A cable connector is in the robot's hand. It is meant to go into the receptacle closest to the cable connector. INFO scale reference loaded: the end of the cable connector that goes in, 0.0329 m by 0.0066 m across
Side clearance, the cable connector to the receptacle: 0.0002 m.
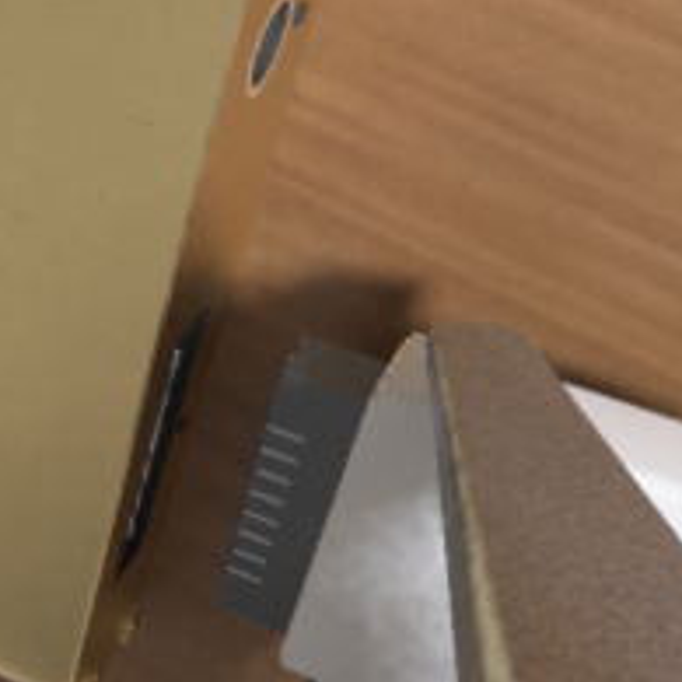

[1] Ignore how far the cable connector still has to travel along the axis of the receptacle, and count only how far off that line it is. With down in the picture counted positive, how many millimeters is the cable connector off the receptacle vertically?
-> -2 mm
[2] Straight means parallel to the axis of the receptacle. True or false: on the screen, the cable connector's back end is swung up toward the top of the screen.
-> True
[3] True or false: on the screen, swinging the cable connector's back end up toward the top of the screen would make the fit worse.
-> True
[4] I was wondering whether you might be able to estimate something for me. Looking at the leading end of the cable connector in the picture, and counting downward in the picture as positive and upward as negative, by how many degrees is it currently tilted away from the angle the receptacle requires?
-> +2°
